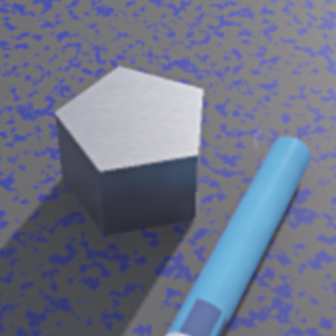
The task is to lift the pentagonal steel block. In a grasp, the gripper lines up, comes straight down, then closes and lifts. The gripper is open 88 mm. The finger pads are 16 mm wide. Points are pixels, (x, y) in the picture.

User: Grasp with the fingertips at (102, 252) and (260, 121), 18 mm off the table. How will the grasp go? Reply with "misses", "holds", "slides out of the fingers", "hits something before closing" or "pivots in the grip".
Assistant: slides out of the fingers
